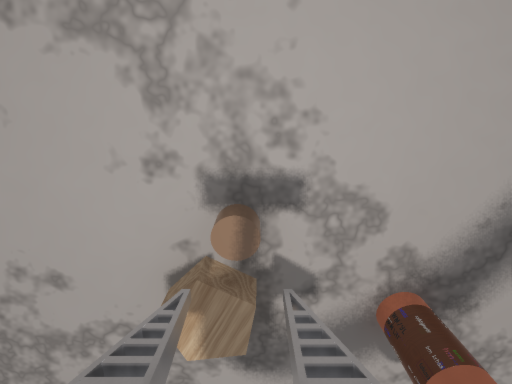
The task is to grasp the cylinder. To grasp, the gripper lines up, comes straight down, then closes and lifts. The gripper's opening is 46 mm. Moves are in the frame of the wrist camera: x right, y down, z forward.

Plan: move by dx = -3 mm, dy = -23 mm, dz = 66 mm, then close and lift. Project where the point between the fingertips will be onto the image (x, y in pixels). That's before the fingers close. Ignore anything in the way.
[239, 229]

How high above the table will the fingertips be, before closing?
6 mm

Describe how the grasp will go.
It's held firmly, and lifts cleanly.

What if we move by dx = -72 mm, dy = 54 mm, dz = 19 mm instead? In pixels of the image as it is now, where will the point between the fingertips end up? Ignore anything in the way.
[112, 375]
